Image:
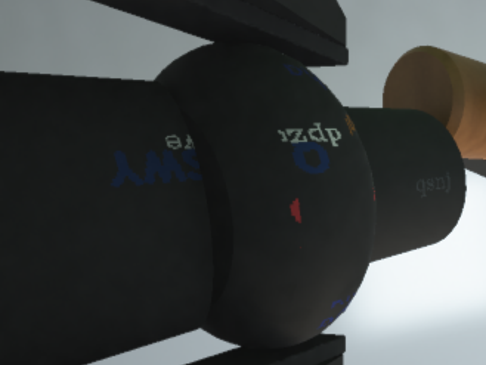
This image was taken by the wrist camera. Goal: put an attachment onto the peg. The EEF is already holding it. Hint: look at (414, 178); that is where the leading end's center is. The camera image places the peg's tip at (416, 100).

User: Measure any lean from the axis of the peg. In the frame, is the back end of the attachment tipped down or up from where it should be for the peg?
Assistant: down

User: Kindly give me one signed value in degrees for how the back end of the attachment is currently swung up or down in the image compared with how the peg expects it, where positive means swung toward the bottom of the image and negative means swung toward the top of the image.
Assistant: +5°
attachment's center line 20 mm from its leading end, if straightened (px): (301, 179)
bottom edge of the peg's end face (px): (413, 148)
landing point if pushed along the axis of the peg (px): (419, 178)

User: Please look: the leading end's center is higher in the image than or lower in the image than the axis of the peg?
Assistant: lower

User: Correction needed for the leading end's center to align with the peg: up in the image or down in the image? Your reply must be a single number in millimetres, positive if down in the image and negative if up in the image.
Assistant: -13.5

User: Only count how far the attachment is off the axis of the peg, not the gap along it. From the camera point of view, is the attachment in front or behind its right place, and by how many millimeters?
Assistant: In front, 1.8 mm
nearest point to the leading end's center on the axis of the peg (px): (410, 99)
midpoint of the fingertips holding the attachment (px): (318, 199)

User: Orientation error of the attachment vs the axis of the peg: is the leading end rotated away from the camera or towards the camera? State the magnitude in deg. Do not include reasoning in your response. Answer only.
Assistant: 0°
